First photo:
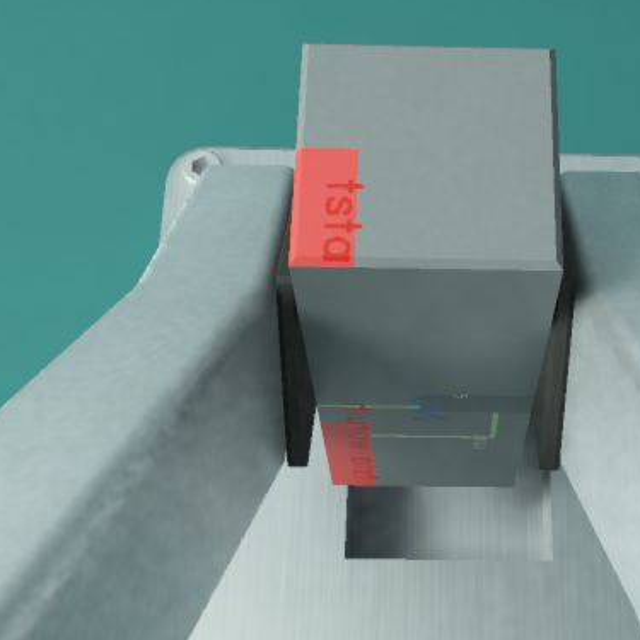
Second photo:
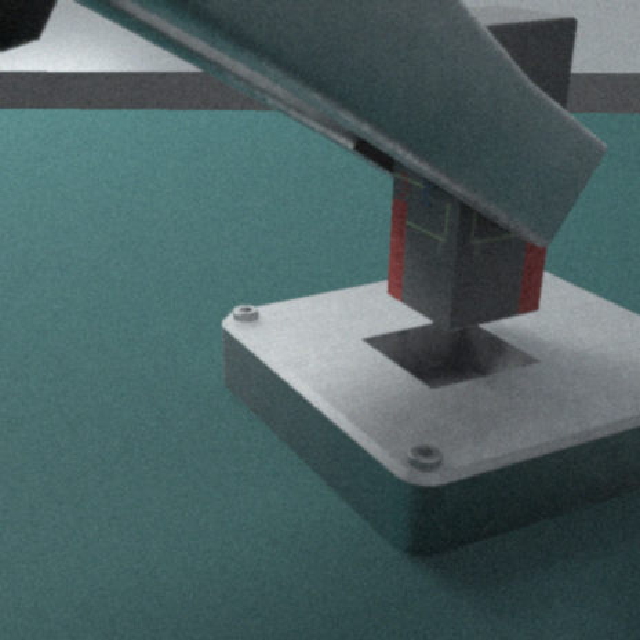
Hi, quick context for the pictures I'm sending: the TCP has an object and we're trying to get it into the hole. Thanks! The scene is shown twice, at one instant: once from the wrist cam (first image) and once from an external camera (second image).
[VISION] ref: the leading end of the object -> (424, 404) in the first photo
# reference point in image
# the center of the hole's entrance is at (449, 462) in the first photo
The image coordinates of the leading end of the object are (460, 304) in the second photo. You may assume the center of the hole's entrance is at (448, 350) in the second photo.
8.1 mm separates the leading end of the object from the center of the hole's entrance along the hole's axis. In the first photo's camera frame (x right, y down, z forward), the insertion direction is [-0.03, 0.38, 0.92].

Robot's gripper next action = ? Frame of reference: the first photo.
Shift the object 3.4 mm to the right and 4.5 mm toward the viewer. Then slide it straight in.
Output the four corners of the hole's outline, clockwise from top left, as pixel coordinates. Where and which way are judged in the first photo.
(351, 368), (547, 371), (552, 561), (344, 558)
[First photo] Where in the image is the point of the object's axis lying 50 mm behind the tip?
(427, 185)
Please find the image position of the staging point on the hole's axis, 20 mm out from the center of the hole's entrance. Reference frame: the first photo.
(453, 402)
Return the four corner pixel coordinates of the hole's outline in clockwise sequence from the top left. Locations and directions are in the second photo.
(360, 339), (462, 316), (541, 361), (432, 389)
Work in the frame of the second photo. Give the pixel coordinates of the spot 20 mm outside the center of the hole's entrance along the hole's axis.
(457, 257)
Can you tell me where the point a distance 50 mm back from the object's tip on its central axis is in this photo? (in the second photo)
(485, 47)
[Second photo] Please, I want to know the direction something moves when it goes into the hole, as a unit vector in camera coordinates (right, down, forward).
[0.02, 0.88, 0.48]
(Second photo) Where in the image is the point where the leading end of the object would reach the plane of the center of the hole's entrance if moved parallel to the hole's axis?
(457, 339)
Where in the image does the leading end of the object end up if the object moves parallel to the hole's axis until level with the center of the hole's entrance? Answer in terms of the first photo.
(424, 428)
